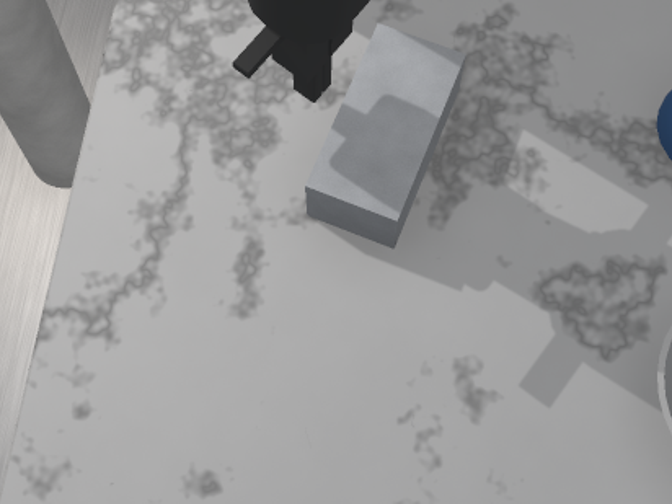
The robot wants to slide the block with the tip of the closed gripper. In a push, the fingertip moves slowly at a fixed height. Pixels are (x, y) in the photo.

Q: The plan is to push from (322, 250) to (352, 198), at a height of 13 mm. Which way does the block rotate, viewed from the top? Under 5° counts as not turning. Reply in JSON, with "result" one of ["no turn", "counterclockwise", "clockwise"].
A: {"result": "no turn"}
